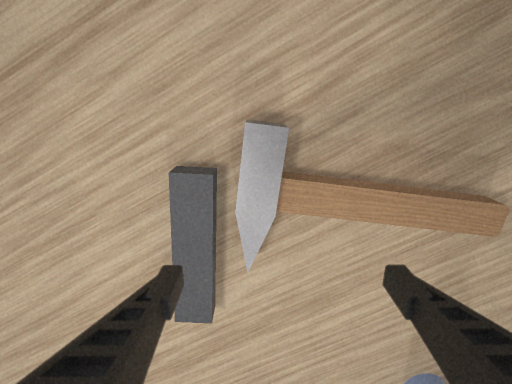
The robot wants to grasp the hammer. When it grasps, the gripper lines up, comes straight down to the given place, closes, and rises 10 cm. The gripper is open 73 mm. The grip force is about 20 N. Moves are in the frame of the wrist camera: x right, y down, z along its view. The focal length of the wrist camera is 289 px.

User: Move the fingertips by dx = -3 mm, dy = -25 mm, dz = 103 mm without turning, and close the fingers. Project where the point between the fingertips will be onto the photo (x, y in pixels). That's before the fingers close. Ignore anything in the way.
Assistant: [265, 199]

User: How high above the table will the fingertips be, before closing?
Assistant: 40 mm

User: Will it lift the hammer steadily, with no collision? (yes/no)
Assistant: no
